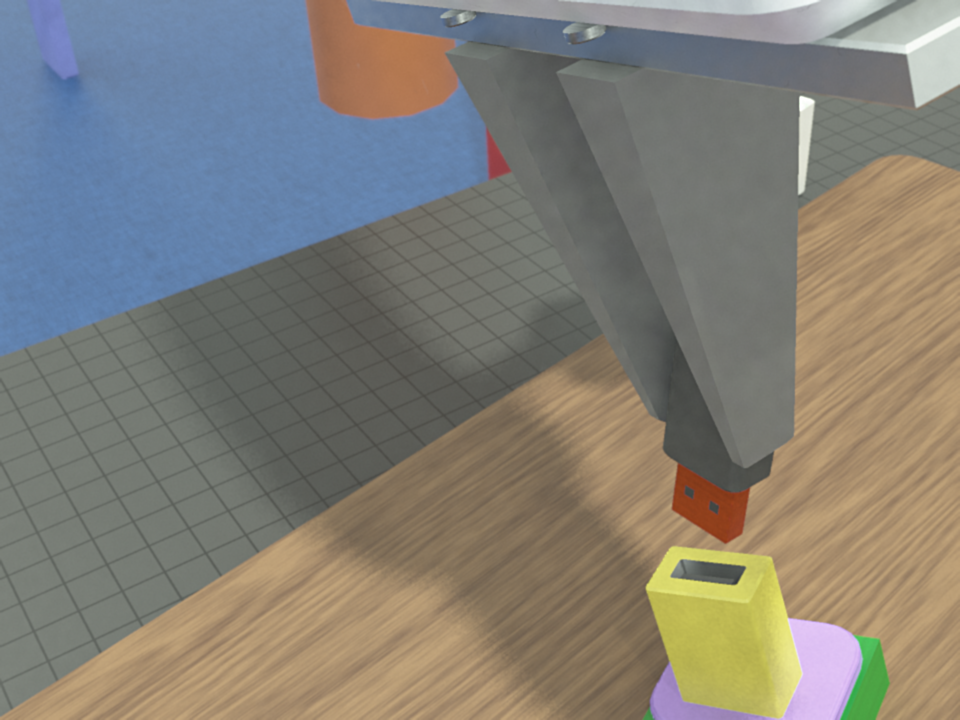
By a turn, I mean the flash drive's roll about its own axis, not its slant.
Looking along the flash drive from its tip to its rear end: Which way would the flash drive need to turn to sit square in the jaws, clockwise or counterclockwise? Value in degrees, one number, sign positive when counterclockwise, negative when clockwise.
+13
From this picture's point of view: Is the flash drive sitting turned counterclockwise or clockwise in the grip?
counterclockwise
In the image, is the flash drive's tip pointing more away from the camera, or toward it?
away
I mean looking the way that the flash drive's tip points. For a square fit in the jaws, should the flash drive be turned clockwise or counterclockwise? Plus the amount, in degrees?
13° clockwise
